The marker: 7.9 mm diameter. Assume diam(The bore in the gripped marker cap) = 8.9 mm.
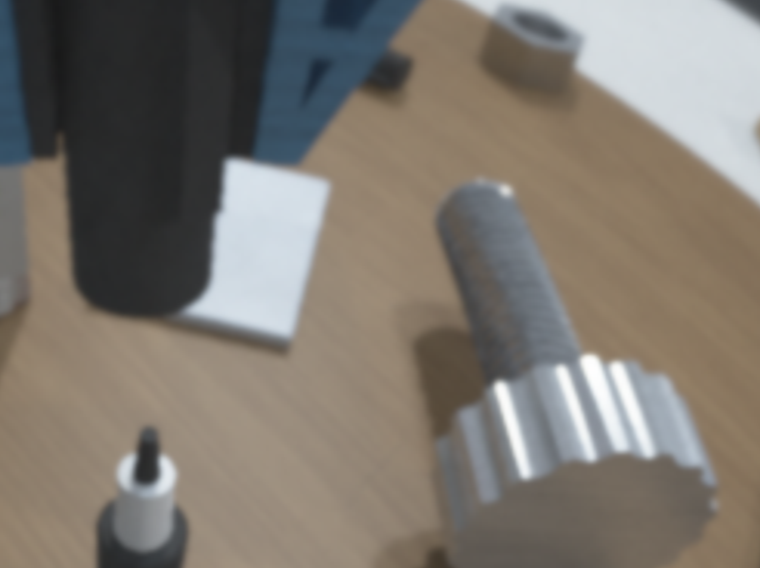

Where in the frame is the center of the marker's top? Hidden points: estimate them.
(149, 433)

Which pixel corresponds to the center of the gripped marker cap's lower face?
(142, 274)

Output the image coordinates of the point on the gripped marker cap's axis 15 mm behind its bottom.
(142, 134)

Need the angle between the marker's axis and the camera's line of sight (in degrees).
38.7

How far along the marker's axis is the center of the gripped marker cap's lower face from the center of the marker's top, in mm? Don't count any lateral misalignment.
31.0 mm

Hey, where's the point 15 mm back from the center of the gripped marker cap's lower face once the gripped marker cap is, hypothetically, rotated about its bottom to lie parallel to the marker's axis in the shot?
(149, 135)

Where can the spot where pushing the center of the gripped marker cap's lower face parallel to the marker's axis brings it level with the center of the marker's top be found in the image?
(131, 475)

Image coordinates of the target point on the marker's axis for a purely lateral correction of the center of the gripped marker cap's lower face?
(164, 231)

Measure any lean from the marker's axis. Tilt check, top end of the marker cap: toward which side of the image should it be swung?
Right

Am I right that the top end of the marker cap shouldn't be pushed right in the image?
No

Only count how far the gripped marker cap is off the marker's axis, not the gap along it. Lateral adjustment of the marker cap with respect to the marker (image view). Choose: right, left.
Right

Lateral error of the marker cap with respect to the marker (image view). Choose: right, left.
Left

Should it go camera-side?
No.

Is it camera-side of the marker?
Yes.
